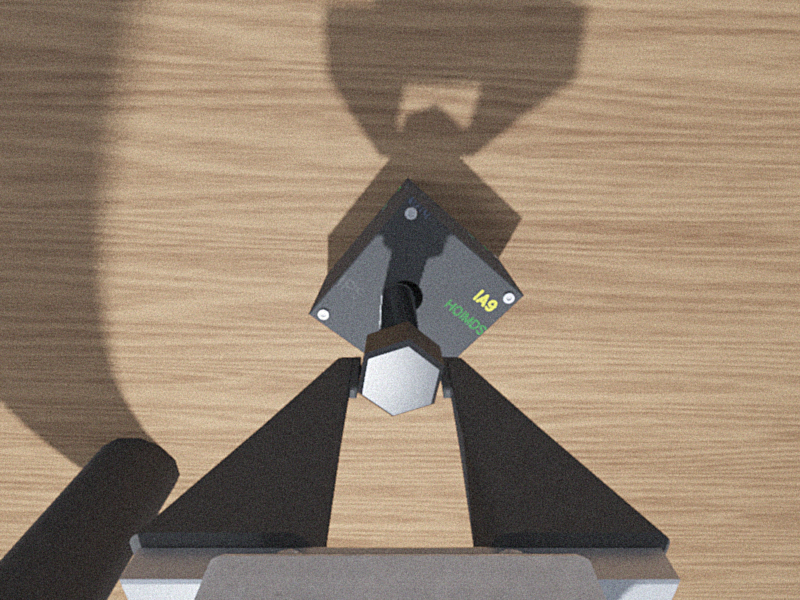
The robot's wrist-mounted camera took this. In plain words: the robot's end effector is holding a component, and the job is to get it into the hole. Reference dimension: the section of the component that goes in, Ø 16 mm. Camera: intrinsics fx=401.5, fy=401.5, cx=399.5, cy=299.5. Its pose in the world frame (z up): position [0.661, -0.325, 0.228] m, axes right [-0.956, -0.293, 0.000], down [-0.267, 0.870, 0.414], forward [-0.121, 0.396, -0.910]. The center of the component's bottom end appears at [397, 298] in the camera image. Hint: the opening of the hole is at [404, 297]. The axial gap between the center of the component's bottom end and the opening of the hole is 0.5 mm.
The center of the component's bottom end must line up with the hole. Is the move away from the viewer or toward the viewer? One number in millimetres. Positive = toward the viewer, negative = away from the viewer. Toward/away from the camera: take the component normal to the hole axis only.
0.2
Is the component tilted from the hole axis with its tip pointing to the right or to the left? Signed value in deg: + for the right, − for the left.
-1
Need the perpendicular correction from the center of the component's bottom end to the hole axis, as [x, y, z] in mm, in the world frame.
[-3.1, -1.2, 0.0]
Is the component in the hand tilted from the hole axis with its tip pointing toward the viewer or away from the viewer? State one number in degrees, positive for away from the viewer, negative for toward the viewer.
3
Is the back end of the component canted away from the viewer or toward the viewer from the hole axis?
Toward
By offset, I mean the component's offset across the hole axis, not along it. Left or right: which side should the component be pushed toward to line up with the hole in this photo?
right
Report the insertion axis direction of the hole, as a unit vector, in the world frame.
[0.00, 0.00, -1.00]
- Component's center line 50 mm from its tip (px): [399, 349]
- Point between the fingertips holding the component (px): [399, 360]
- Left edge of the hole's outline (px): [386, 297]
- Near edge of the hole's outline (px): [404, 280]
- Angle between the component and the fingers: 3°
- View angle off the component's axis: 22°
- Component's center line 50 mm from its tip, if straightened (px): [397, 355]
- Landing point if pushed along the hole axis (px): [397, 297]
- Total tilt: 3°
